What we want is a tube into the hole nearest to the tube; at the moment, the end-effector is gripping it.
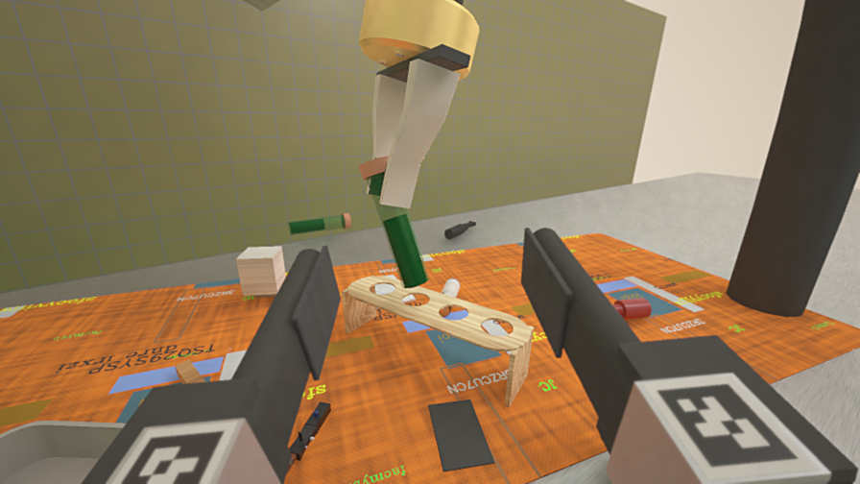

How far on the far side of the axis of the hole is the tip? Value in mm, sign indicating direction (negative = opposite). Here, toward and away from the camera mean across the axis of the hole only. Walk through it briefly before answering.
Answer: Tip at (416, 283), hole at (415, 299)
Gap along the axis ≈ 14.1 mm
Pushed straight in, it lands at (416, 301)
Its miss has a component of 2.5 px towards the camera
Scale that way ≈ 0.69 px/mm
Offset = 2.5 / 0.69 = 3.6 mm
Answer: -3.6

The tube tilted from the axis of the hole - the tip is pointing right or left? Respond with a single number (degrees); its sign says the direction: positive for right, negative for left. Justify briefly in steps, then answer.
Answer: Tip at (416, 283)
50 mm back along its center line: (393, 215)
If it were straight, that would be at (416, 214)
The difference has a component of 22.9 px left
At about 1.51 px/mm, that's 22.9 / 1.51 = 15.2 mm
Its top leans asin(15.2 / 50) = 18° that way, so its tip points right
Answer: 18

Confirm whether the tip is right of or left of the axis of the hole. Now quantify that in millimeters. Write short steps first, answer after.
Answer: Tip at (416, 283), hole at (415, 299)
Gap along the axis ≈ 14.1 mm
Pushed straight in, it lands at (416, 301)
Its miss has a component of 0.5 px right
Scale that way ≈ 1.4 px/mm
Offset = 0.5 / 1.4 = 0.4 mm
Answer: 0.4 mm right

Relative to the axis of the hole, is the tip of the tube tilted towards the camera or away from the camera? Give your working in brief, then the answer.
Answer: If it were straight, the tube would be seen about 64° from end-on
It's seen about 77° from end-on
Its top leans 77 - 64 = 13° away from the camera, so its tip points towards the camera
Answer: towards
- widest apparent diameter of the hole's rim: 28 px
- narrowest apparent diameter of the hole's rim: 14 px
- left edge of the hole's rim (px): (401, 299)
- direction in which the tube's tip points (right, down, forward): [0.30, 0.95, 0.13]
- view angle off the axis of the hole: 61°
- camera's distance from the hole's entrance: 25.2 cm
